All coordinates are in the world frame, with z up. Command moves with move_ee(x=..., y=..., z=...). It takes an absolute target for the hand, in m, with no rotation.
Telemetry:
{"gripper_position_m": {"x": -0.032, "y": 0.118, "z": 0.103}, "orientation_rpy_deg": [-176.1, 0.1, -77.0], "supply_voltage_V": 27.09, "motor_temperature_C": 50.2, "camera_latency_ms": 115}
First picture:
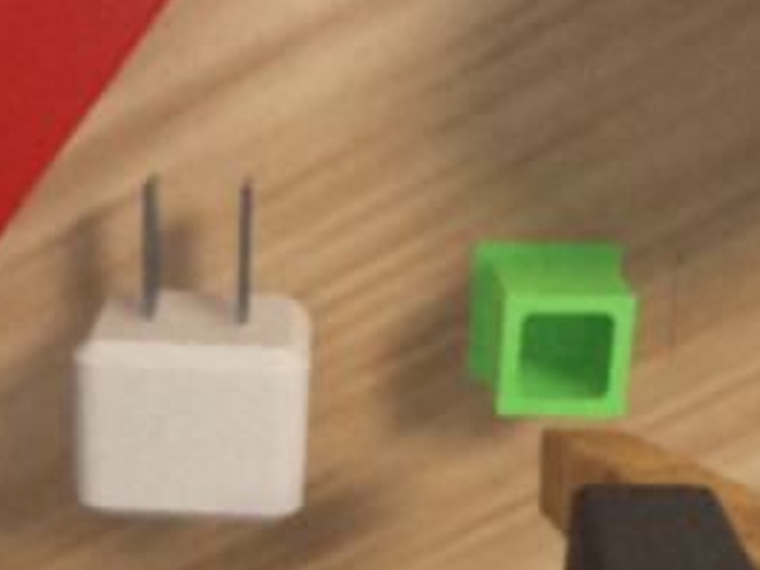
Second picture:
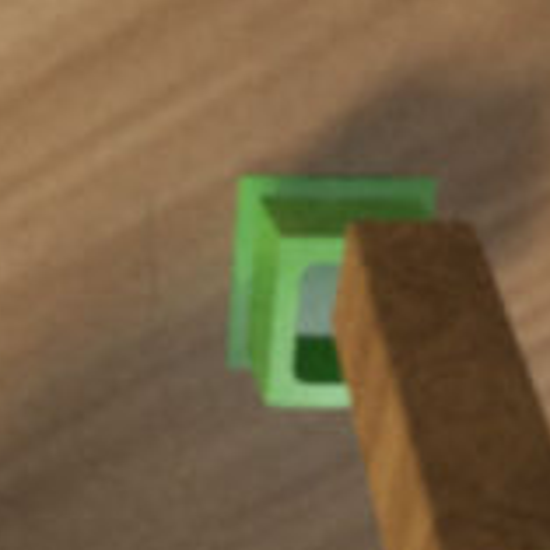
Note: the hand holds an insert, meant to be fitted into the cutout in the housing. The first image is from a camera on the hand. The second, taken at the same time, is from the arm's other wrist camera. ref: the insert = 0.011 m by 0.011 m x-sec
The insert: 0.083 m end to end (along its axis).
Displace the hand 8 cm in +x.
move_ee(x=0.048, y=0.118, z=0.103)
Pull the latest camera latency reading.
115 ms
